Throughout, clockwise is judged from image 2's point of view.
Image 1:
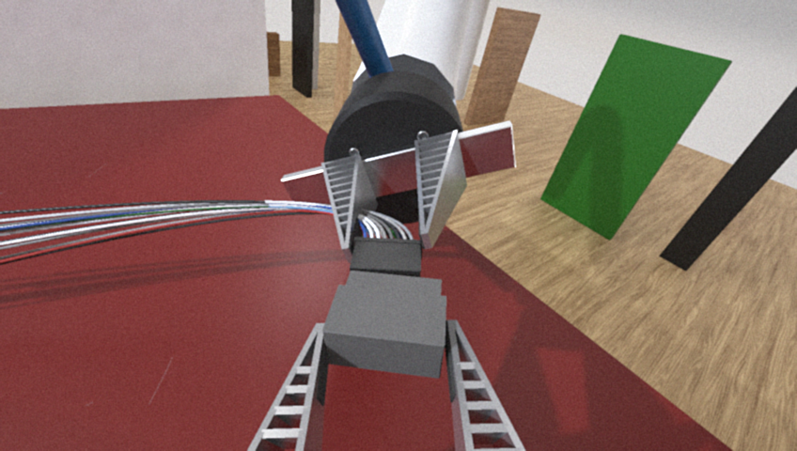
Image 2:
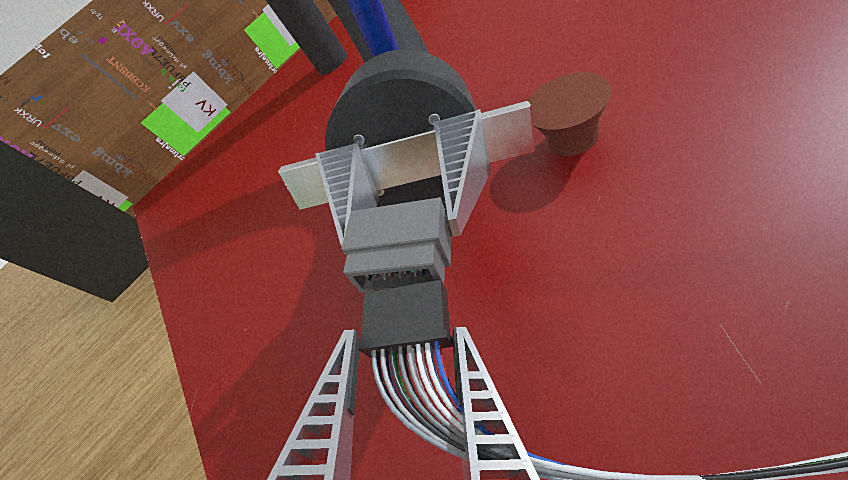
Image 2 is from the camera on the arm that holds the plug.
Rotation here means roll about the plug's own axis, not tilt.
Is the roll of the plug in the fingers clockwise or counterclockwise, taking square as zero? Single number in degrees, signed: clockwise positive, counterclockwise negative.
-17
